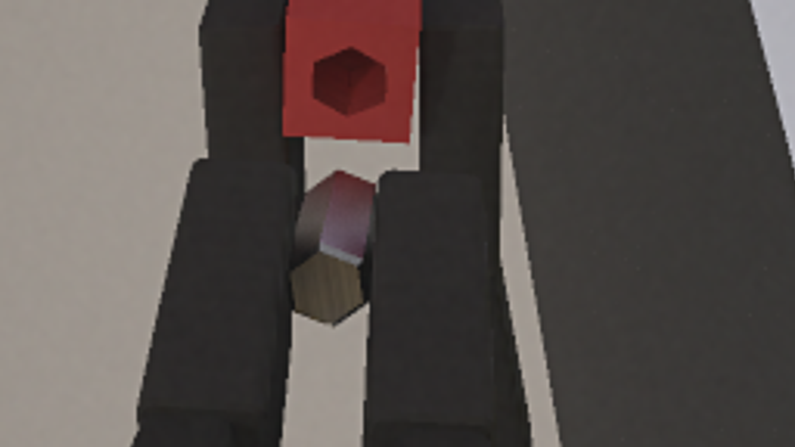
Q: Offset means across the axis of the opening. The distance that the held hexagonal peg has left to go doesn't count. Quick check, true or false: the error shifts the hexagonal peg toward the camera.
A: False
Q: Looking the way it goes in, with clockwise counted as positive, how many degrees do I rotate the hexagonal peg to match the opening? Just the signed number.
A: +11.7
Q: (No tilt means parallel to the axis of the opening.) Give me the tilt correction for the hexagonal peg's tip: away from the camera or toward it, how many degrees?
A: Toward the camera, 20.1°
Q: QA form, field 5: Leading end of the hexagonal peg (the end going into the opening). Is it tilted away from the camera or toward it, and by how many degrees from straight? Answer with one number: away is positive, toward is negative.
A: 20.1°
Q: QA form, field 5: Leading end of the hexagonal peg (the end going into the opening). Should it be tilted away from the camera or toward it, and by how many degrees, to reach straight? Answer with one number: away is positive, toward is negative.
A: -20.1°
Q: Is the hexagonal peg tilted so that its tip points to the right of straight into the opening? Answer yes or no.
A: yes
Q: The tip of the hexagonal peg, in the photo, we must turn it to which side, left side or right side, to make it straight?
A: left
